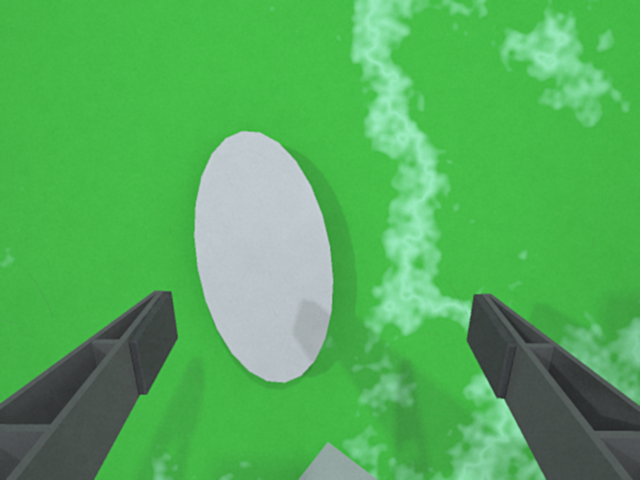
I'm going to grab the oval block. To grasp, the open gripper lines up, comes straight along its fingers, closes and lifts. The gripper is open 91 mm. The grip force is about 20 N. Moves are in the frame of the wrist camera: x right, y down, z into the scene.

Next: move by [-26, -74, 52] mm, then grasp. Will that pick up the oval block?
No

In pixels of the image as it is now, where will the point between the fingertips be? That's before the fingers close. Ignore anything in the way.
[262, 123]

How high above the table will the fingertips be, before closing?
23 mm
